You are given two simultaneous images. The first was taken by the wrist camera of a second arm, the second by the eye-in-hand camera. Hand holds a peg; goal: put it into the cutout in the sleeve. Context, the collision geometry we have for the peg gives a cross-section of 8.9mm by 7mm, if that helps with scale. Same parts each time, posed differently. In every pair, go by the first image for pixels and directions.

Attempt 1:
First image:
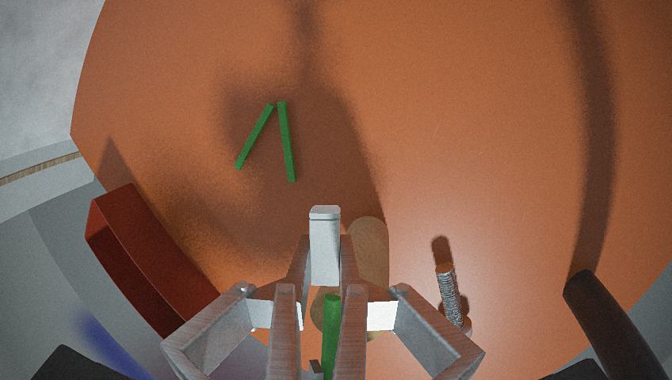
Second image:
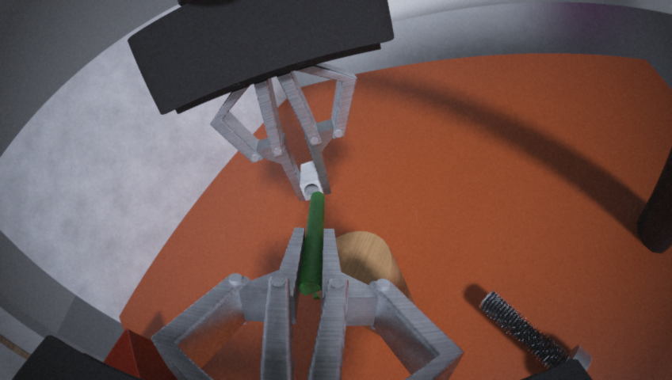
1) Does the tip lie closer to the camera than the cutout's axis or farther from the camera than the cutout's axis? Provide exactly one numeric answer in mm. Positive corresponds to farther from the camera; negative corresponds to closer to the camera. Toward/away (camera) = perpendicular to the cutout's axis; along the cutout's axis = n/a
0.5
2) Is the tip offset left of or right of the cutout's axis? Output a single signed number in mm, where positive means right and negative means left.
3.6

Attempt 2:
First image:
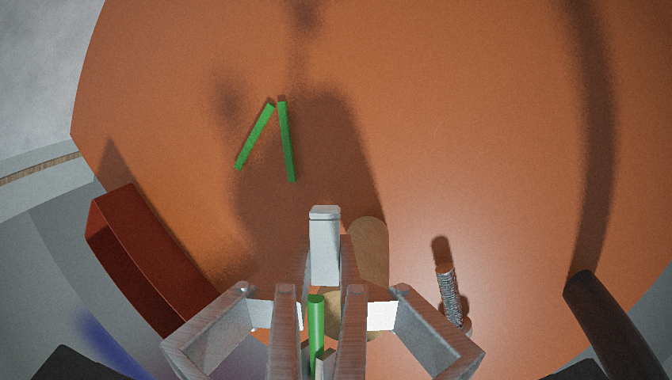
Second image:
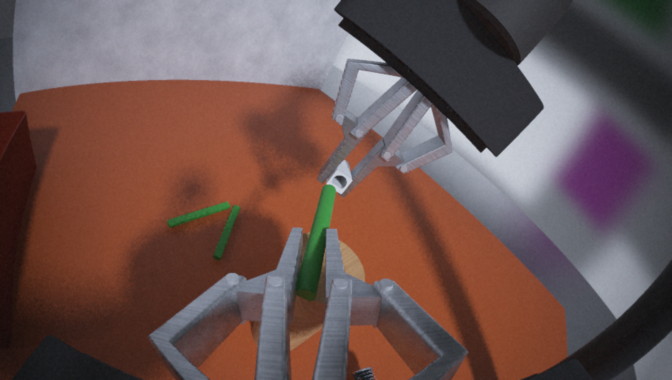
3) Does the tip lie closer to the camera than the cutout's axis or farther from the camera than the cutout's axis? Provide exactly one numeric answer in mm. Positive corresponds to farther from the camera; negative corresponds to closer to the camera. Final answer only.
4.3
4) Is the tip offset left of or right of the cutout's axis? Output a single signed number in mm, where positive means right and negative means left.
-5.3

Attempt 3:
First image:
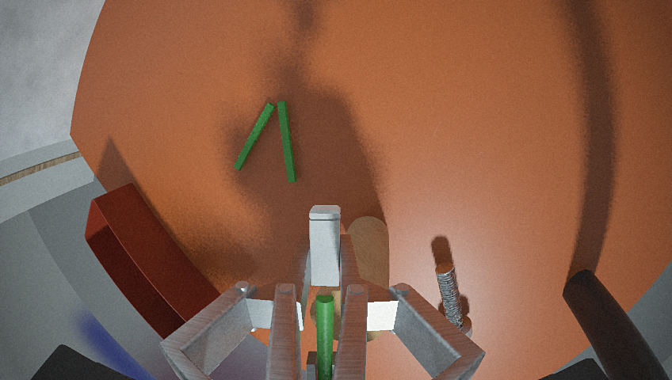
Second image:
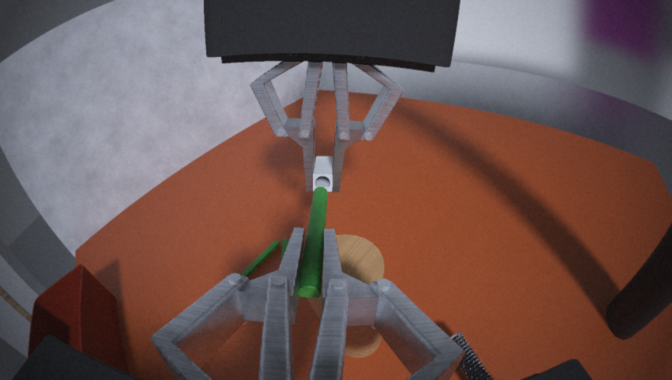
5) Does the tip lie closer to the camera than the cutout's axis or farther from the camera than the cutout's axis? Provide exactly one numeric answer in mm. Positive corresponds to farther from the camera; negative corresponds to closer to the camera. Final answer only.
1.5
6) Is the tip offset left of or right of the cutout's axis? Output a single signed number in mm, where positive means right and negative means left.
-0.6

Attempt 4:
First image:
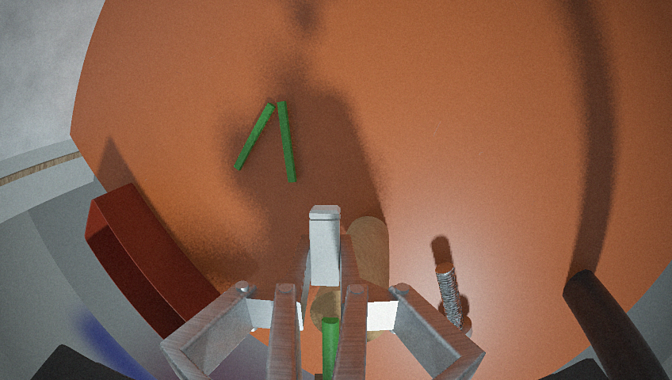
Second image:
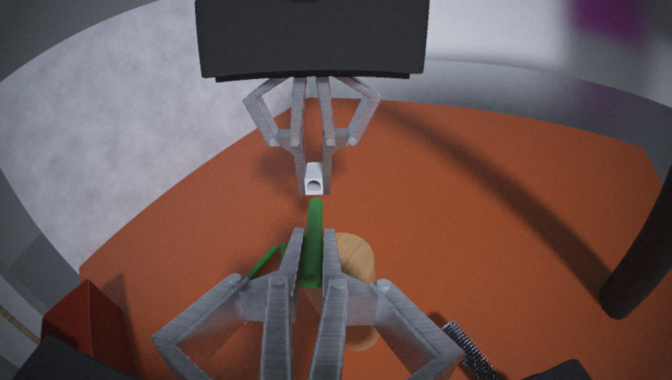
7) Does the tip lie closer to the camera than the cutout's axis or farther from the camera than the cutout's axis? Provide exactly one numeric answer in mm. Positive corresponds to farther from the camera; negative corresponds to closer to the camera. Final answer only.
0.6
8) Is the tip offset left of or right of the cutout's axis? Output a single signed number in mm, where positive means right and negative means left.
2.1
